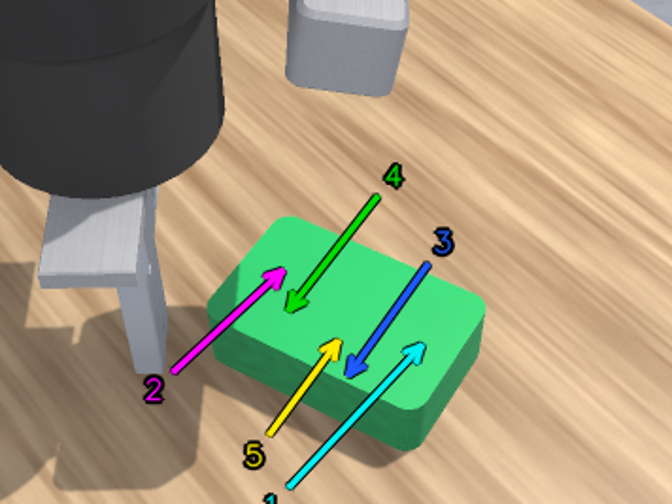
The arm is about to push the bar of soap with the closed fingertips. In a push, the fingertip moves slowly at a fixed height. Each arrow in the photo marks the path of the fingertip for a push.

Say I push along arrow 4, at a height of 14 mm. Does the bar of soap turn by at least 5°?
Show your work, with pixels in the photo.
The push goes from (377, 197) to (289, 309).
In the photo, it goes mostly down.
The center of mass is at (345, 328). Projected to the push's height, it's at (345, 323).
The push's line passes left of the center of mass.
Pushing down, left of the center of mass, turns it counterclockwise.
Answer: Yes
